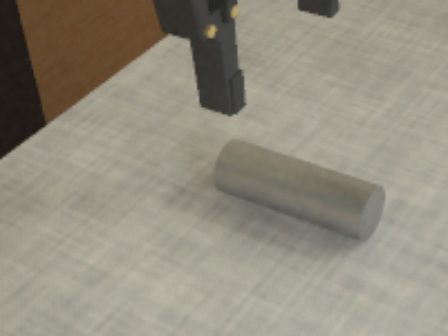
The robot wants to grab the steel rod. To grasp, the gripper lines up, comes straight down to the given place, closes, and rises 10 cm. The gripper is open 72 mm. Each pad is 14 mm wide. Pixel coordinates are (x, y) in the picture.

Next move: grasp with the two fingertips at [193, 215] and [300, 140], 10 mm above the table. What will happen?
It's held firmly, and lifts cleanly.
